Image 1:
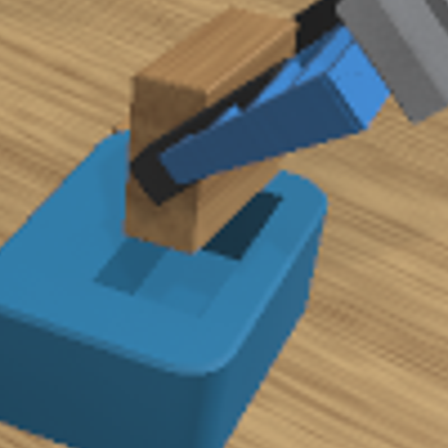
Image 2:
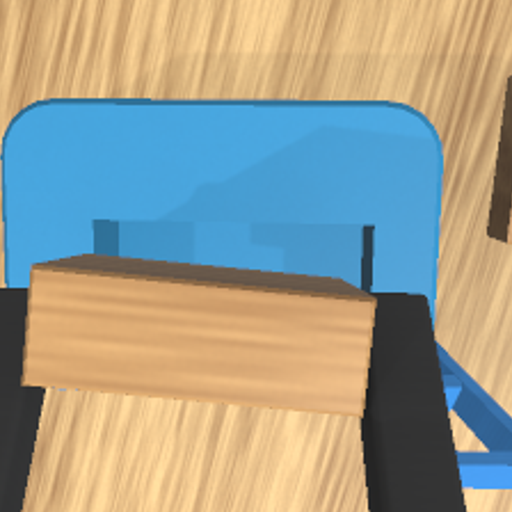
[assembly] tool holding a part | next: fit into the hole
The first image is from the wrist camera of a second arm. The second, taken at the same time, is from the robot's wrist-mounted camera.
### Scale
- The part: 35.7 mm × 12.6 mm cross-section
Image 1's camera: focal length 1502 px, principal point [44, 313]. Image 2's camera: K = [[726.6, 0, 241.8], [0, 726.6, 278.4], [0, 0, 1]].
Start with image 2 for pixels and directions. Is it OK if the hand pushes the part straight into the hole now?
Not yet. Swing the part's tail end 4 degrees left and 4 degrees down in the image, pivoting on its leading end. Roll it 5 degrees counterclockwise, as seen from its tail end. Then push it straight in.

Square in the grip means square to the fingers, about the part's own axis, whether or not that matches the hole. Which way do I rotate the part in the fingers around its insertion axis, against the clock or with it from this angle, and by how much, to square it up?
Against the clock, 5°
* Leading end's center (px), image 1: [204, 203]
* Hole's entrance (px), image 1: [192, 237]
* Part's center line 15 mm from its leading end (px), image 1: [212, 122]
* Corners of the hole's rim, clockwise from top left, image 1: [185, 167], [284, 196], [201, 318], [91, 281]
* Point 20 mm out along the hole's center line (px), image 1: [207, 138]
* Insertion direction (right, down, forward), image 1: [-0.06, 0.80, 0.60]
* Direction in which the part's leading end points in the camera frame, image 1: [-0.02, 0.85, 0.52]
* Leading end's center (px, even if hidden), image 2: [209, 309]
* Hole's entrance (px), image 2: [231, 286]
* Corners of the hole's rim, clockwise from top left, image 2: [92, 219], [374, 224], [369, 352], [95, 344]
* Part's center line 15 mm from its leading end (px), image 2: [204, 324]
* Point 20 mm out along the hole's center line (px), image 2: [218, 311]
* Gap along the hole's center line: 9.0 mm
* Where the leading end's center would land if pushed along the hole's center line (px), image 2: [215, 298]
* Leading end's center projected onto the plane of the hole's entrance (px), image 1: [198, 247]

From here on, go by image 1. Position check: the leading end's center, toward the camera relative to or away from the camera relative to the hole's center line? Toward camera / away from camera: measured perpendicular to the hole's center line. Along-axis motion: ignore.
Toward

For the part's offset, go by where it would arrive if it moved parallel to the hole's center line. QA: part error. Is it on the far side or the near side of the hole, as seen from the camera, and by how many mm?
Near side, 2.8 mm
